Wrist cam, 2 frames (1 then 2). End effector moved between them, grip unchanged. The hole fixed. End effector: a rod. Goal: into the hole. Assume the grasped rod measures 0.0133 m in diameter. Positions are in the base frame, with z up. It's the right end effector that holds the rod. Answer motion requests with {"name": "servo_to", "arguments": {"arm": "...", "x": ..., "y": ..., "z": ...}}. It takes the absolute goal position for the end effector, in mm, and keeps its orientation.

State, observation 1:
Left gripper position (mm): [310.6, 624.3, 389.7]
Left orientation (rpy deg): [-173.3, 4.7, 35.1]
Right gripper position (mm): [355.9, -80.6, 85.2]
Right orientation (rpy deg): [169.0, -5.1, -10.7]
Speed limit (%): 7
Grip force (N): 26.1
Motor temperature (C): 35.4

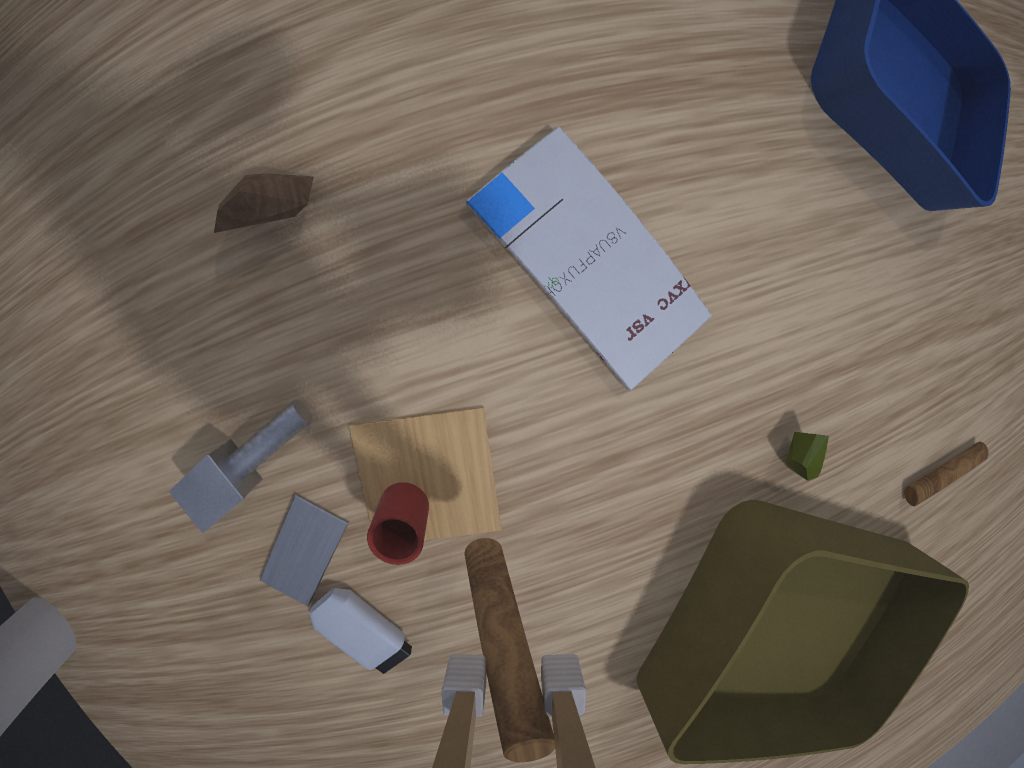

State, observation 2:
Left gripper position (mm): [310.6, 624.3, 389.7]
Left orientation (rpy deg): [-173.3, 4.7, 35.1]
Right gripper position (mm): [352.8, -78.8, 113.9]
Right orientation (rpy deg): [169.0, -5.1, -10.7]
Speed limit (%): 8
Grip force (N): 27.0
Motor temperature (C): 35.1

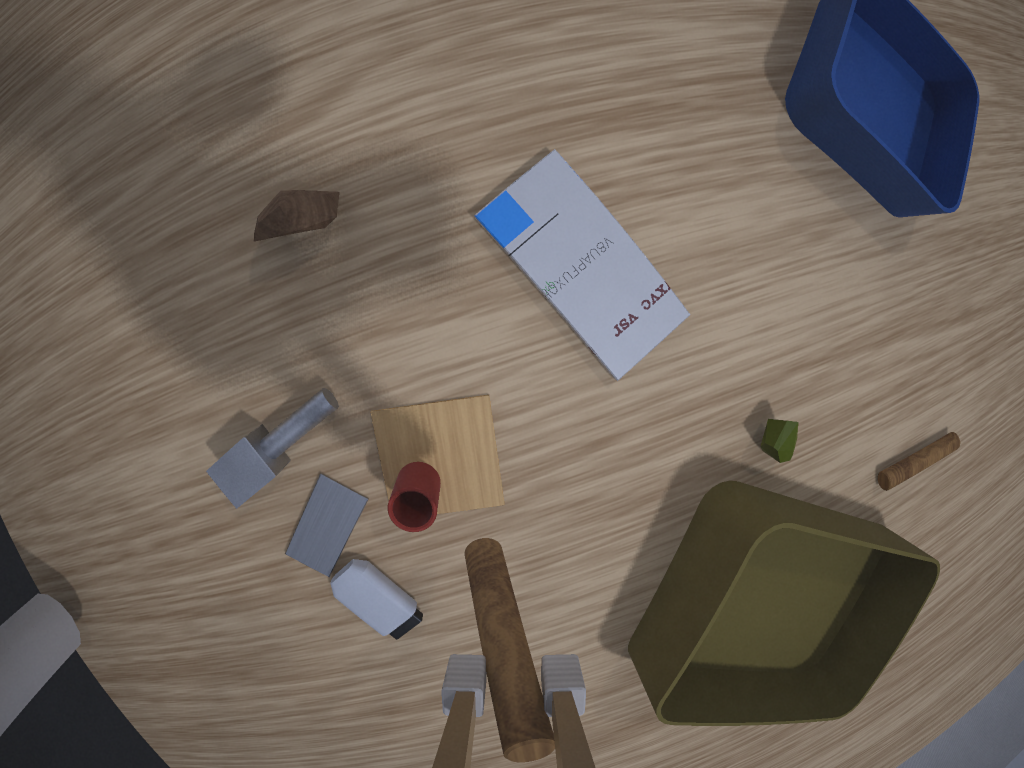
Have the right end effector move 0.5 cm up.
{"name": "servo_to", "arguments": {"arm": "right", "x": 352.8, "y": -78.8, "z": 118.9}}
